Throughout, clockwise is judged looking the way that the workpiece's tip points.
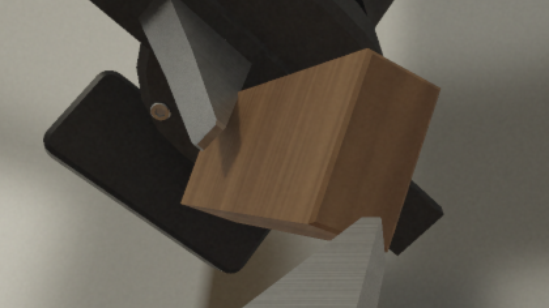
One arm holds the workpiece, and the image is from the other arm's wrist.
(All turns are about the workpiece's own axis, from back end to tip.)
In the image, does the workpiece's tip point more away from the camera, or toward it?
toward

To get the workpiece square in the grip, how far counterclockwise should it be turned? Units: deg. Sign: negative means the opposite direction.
+18.3
